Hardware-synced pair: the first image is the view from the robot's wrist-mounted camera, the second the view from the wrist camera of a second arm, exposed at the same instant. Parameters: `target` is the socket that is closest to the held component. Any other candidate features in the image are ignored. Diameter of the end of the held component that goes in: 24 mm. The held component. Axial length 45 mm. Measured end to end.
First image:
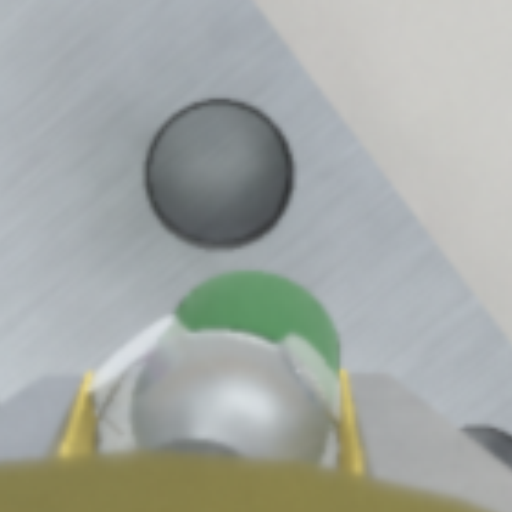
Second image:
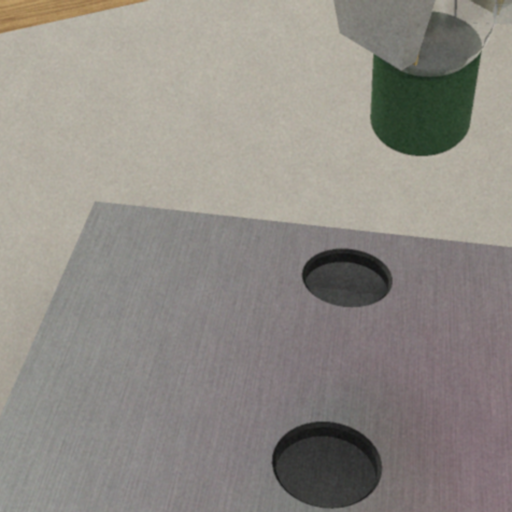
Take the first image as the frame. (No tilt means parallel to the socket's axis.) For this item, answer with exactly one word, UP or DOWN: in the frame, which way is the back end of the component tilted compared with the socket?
DOWN

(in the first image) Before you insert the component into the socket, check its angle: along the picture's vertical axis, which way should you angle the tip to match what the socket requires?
Down

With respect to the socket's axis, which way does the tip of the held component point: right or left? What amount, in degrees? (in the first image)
Right, 12 deg

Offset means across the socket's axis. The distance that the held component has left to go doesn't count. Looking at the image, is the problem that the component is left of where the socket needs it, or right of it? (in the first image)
It's right of it.

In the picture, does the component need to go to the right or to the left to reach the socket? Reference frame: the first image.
It needs to go to the left.

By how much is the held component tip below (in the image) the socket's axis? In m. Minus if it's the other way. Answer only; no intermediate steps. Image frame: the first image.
0.0155

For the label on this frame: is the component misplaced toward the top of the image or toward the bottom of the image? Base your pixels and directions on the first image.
Bottom

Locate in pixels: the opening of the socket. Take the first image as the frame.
(219, 176)

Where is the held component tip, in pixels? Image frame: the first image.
(253, 352)

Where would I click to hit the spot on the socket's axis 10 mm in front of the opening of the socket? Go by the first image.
(223, 185)

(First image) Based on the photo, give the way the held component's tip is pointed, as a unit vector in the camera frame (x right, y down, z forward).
[0.12, -0.41, 0.90]

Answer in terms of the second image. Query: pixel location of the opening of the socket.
(347, 276)

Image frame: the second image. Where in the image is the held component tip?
(419, 122)

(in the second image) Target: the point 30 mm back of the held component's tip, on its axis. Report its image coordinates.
(430, 20)

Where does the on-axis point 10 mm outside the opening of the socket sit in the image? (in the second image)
(350, 249)

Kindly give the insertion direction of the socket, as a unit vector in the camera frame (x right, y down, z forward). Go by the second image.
[-0.04, 0.74, 0.67]

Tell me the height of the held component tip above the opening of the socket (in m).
0.0581 m

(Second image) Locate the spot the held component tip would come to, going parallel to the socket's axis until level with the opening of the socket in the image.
(390, 302)

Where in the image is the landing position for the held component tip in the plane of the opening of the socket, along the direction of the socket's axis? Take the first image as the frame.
(226, 264)
